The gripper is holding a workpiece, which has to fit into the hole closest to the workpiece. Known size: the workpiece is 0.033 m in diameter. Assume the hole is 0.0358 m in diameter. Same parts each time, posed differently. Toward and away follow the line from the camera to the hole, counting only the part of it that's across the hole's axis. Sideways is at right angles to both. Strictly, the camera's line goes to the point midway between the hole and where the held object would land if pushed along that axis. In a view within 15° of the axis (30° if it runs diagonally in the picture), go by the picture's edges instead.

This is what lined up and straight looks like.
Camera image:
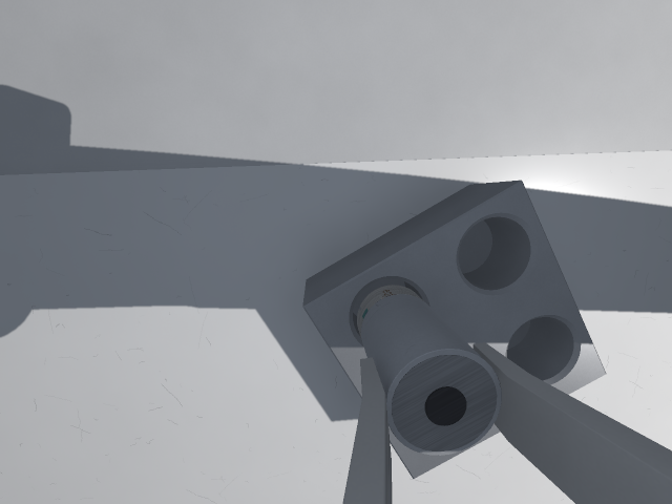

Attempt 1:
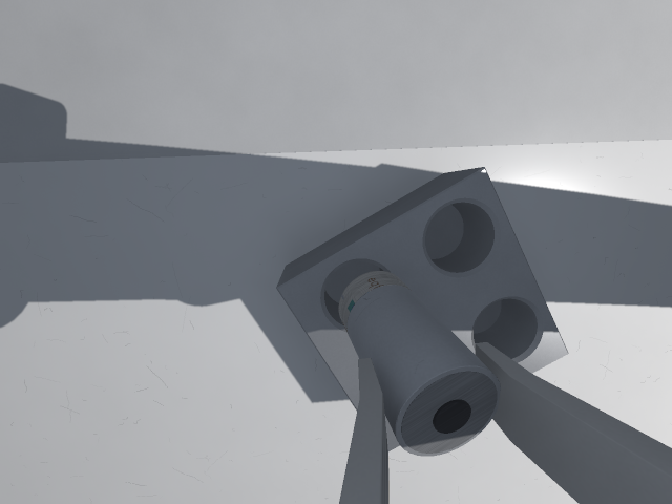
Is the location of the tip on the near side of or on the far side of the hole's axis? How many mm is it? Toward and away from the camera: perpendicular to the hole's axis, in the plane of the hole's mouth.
Near side, 0.1 mm
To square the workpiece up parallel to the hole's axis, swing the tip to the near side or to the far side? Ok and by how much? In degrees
Far side, 14°
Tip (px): (373, 303)

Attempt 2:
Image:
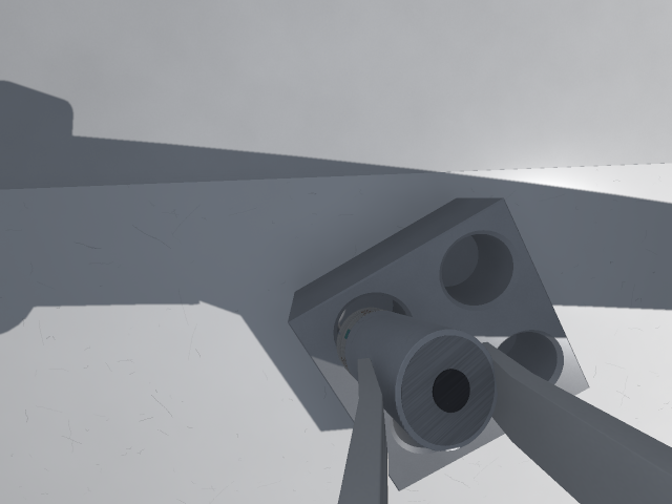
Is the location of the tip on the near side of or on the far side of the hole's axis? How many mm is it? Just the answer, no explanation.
Far side, 1.8 mm
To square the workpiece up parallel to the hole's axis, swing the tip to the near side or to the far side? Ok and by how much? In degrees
Near side, 9°
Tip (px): (370, 342)

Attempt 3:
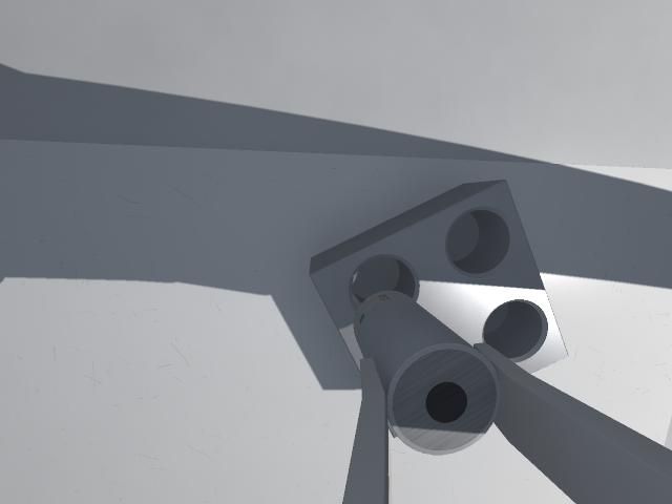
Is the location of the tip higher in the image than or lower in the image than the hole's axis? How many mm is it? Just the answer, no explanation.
Lower, 9.3 mm
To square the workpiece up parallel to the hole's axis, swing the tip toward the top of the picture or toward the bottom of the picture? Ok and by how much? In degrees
Up, 4°
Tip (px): (387, 324)

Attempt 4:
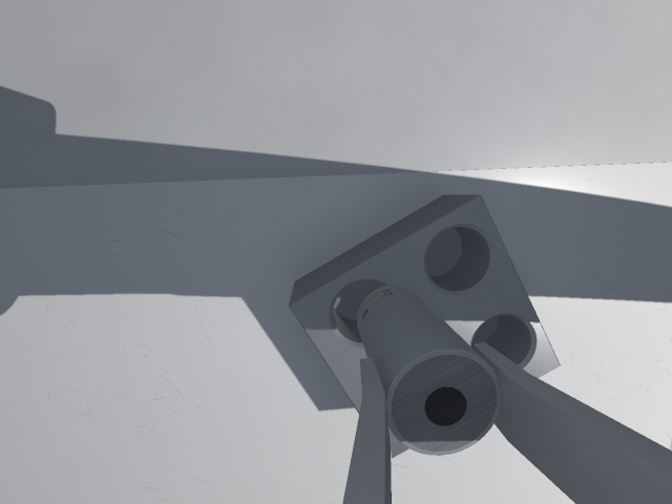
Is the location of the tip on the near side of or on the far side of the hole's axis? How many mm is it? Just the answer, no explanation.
Near side, 2.0 mm
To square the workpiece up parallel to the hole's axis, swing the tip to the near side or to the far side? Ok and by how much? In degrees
0°
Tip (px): (391, 318)

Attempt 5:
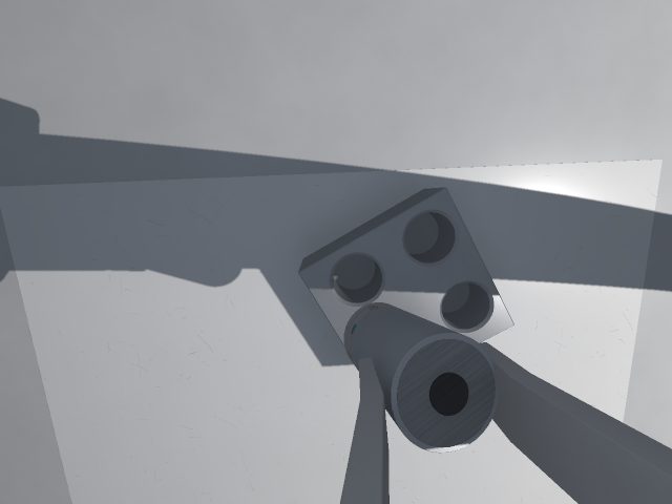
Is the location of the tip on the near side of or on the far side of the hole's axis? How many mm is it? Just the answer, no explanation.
Far side, 7.8 mm
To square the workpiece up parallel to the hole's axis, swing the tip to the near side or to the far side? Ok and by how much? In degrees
Near side, 8°
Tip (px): (377, 337)

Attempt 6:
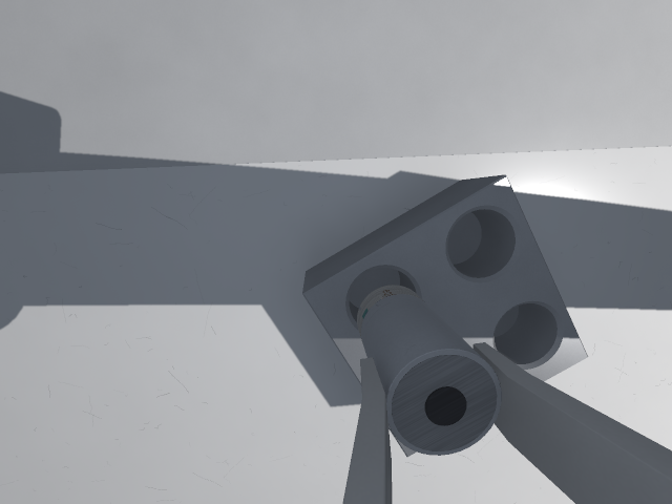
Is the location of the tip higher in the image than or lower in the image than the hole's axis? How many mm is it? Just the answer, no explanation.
Lower, 2.9 mm
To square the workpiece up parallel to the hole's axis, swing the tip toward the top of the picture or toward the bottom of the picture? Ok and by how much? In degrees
0°
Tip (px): (391, 318)

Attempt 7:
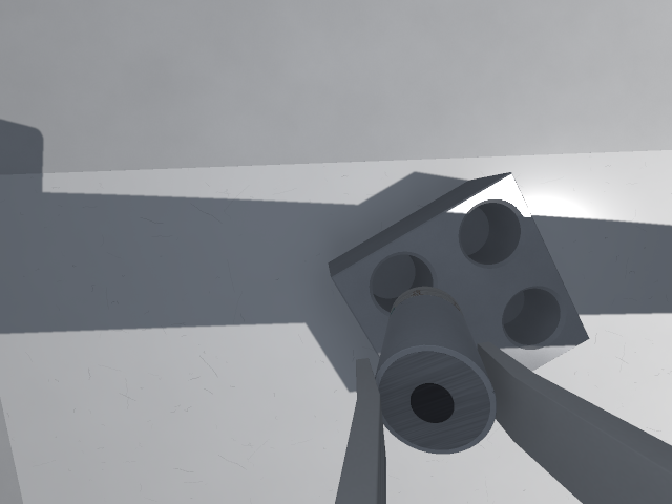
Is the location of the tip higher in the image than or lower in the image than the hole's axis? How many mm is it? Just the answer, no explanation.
Lower, 8.0 mm
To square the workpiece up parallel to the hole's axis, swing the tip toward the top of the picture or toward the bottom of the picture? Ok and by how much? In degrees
Down, 1°
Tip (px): (425, 320)
